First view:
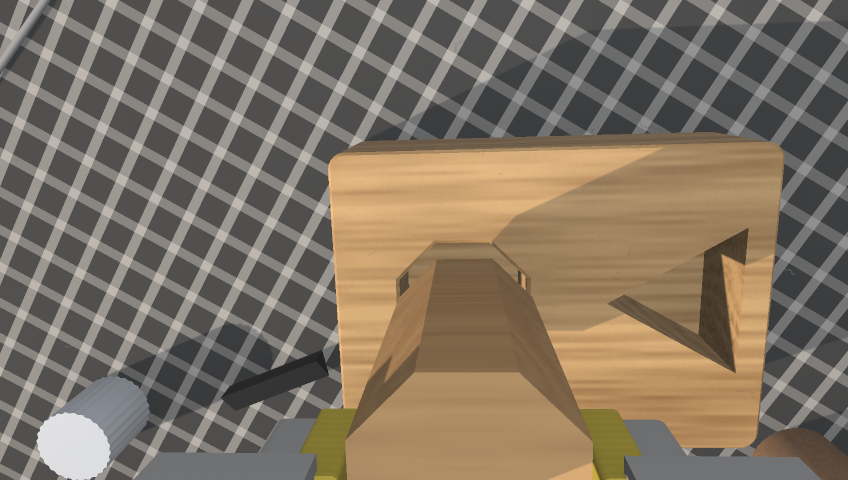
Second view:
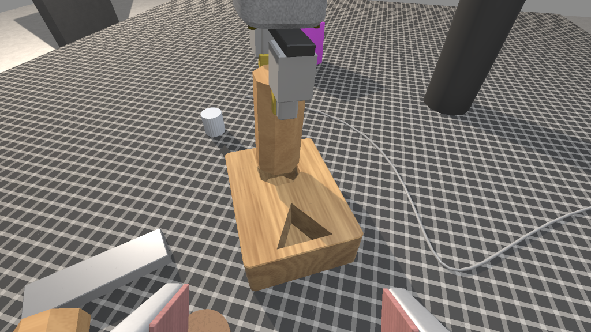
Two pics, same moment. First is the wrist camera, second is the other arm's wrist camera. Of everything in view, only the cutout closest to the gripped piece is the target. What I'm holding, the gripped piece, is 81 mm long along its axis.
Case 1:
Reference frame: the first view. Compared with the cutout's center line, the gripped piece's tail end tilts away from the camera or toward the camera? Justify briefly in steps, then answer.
If it were straight, the gripped piece would be seen about 21° from end-on
It's seen about 17° from end-on
Its tail end leans 21 - 17 = 4° toward the camera, so its tip points away from the camera
Answer: Toward
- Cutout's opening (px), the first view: (463, 305)
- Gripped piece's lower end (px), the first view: (465, 323)
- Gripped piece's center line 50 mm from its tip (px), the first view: (466, 400)
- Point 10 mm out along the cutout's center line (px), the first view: (463, 317)
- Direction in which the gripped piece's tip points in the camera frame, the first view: [0.06, -0.17, 0.98]
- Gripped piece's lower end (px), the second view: (277, 160)
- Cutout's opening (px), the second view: (278, 169)
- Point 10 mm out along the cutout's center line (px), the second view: (278, 161)
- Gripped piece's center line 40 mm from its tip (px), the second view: (278, 123)
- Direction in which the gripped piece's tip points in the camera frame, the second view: [-0.07, 0.73, 0.68]
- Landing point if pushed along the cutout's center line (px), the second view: (277, 169)
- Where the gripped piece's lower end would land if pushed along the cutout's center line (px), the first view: (465, 308)
